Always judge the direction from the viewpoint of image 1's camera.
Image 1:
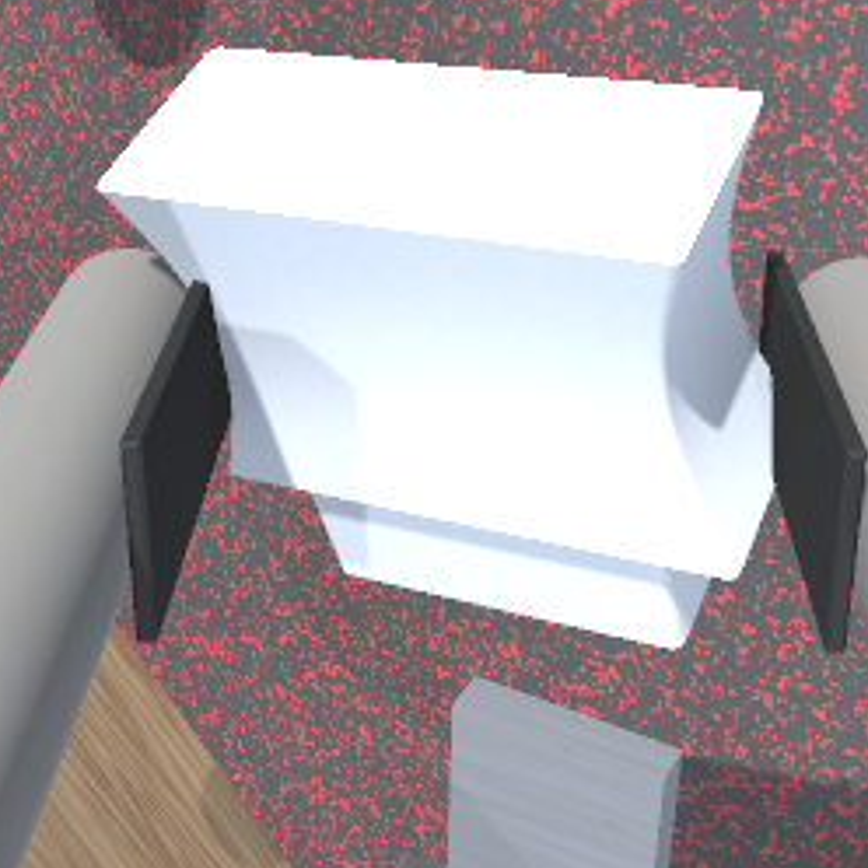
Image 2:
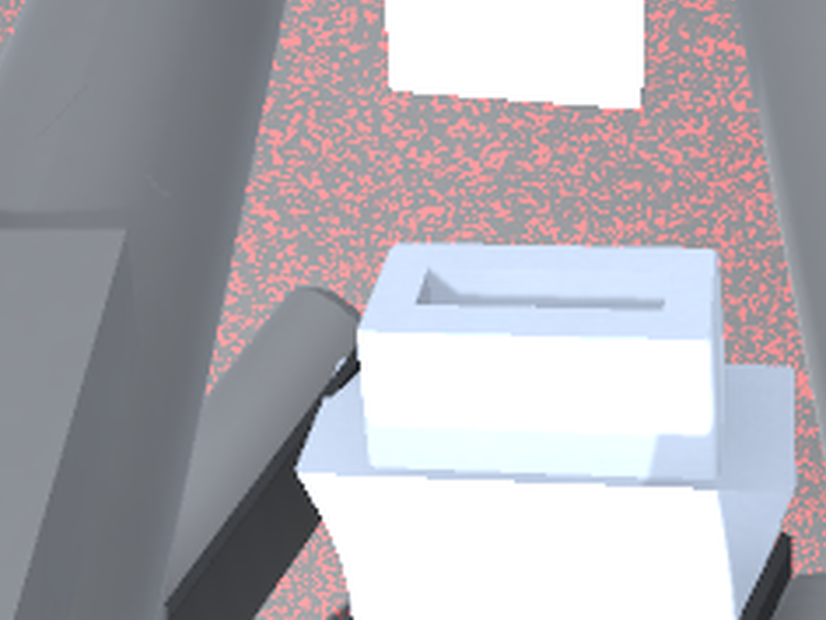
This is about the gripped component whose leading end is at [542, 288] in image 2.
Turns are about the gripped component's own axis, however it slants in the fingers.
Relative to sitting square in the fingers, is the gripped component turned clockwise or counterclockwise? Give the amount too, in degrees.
clockwise, 23.1°
